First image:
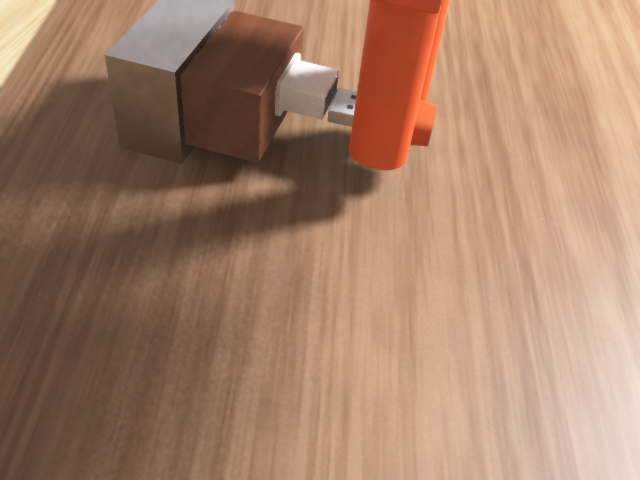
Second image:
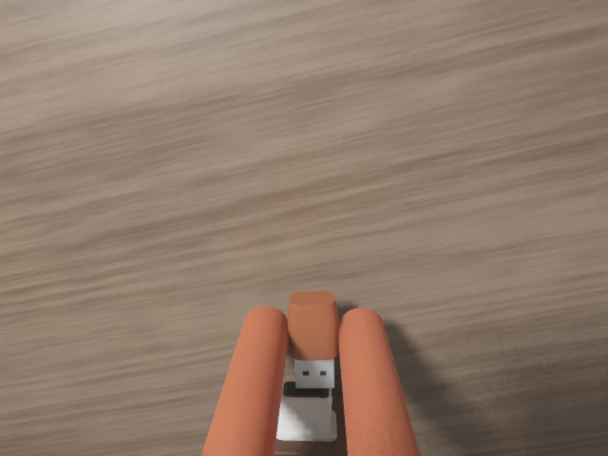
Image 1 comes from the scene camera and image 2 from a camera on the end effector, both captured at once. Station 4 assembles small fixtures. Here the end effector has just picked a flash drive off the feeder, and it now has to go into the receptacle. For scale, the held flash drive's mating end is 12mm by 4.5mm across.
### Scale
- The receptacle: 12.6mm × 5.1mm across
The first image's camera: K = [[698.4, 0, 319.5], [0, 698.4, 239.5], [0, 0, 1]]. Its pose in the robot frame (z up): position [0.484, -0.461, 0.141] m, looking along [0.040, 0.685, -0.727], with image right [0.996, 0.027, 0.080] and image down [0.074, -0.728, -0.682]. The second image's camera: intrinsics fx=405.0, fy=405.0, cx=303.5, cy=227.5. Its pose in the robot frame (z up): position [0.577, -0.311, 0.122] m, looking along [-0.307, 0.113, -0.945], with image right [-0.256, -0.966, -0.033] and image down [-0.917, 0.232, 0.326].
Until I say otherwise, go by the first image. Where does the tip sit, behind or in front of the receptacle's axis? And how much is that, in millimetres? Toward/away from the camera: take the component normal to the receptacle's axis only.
in front, 1 mm

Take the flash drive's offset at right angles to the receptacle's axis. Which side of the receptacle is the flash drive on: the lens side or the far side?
the lens side

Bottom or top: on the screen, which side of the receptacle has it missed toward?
bottom

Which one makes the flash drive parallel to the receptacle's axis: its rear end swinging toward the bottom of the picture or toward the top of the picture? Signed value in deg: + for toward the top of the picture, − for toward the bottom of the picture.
-1

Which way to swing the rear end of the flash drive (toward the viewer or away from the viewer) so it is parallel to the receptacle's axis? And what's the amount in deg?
toward, 2°
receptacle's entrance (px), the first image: [331, 94]
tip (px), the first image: [332, 104]
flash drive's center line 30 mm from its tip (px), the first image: [431, 126]
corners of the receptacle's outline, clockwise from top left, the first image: [337, 76], [336, 90], [324, 113], [325, 99]
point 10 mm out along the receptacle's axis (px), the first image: [363, 102]
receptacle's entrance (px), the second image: [306, 389]
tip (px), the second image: [315, 383]
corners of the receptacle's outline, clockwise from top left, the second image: [286, 383], [326, 384], [326, 396], [285, 394]
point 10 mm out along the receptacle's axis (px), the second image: [306, 362]
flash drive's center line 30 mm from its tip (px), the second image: [312, 298]
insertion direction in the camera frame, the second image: [-0.01, 0.95, 0.33]
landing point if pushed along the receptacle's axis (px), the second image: [315, 387]
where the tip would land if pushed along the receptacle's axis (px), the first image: [328, 103]
